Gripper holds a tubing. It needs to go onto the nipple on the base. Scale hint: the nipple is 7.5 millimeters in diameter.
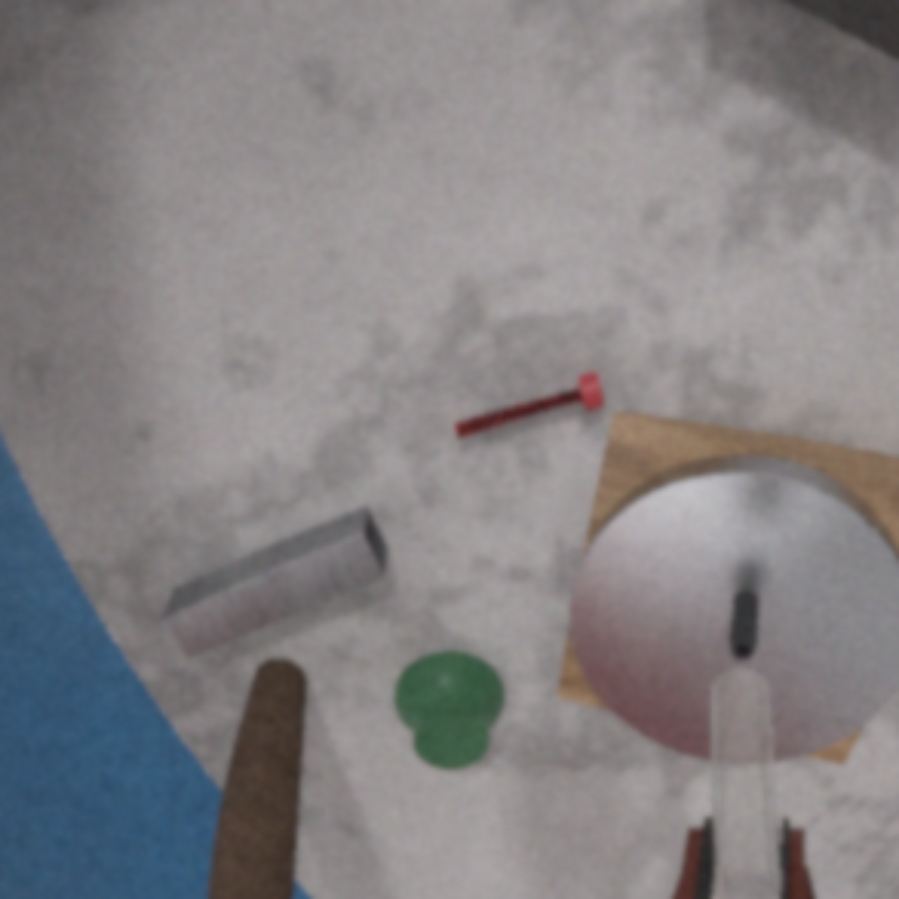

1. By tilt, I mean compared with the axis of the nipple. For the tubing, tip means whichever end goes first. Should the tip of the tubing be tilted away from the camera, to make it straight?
Yes
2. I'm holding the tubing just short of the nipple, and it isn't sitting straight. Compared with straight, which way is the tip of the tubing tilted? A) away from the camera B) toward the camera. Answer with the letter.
B
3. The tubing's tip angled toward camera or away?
toward
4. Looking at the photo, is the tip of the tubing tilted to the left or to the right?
To the left.
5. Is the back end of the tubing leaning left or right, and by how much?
Right, 4°
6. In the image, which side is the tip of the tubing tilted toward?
Left
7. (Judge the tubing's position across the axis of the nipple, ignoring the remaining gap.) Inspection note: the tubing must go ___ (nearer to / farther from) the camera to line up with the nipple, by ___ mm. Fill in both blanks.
Farther from, 9 mm
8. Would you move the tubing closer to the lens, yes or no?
No
